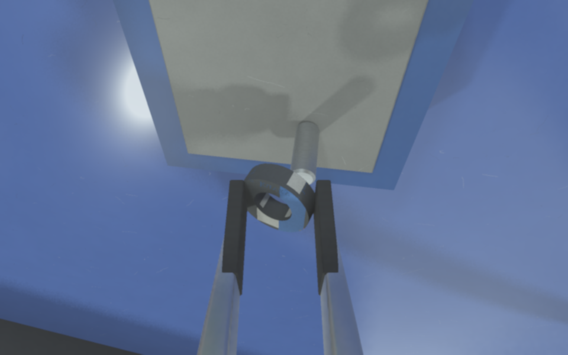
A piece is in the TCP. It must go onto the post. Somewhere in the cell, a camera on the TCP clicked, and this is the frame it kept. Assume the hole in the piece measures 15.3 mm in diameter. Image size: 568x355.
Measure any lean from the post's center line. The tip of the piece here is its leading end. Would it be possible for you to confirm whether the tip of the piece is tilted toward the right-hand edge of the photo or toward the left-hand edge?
It is tilted toward the right-hand edge.
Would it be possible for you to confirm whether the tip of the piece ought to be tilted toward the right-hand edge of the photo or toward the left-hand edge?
It ought to be tilted toward the left-hand edge.
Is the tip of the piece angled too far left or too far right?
Too far right
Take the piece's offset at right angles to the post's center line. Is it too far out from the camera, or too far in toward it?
Too far in toward the camera, 10.5 mm.
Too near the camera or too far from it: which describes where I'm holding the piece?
Too near the camera.
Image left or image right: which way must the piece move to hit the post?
Image right
